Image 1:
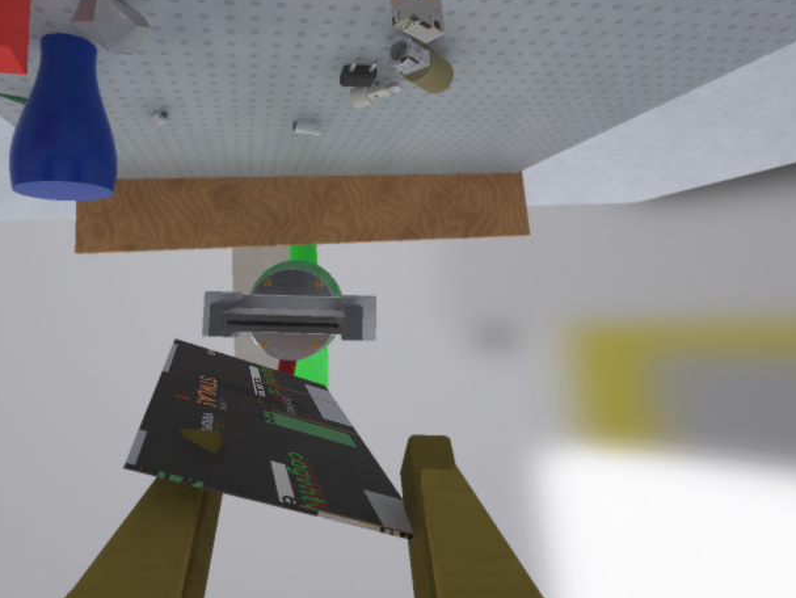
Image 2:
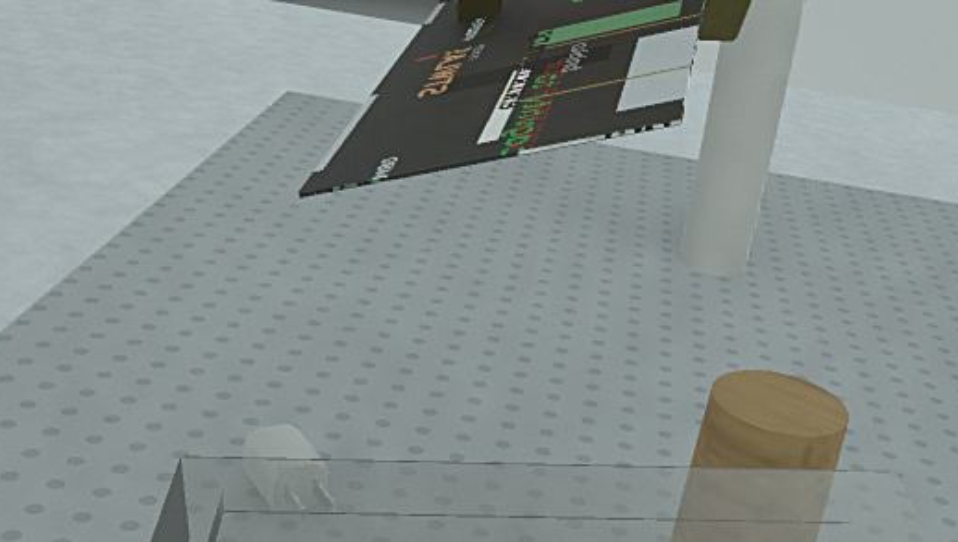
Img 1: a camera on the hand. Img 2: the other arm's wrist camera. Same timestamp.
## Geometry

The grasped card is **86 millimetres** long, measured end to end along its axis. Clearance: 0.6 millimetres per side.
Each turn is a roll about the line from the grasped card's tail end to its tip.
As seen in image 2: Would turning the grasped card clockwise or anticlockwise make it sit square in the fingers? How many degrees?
18.8 degrees clockwise

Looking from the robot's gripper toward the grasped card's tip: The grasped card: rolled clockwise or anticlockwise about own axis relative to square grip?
Clockwise

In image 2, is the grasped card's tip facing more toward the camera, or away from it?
Toward

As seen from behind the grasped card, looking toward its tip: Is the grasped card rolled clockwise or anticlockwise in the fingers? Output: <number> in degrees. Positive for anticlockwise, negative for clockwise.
-18.8
